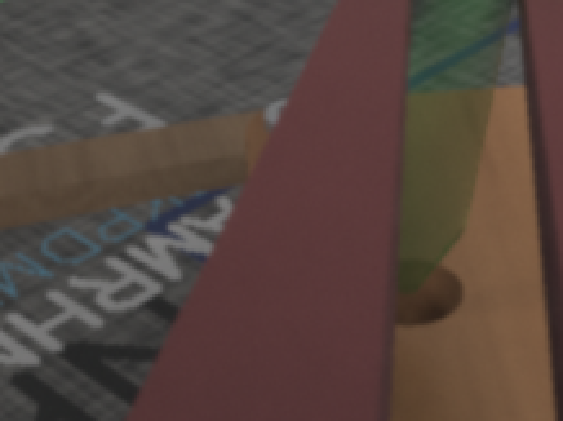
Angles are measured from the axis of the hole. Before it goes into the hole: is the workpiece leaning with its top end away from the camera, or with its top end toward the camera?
toward
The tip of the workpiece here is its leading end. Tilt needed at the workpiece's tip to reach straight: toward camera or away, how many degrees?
Toward, 4°
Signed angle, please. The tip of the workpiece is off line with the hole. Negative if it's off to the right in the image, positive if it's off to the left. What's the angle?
9°
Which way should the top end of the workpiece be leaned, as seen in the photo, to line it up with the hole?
Left
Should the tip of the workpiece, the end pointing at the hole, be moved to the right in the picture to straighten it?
Yes
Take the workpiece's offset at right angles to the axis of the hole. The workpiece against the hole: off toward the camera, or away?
toward the camera
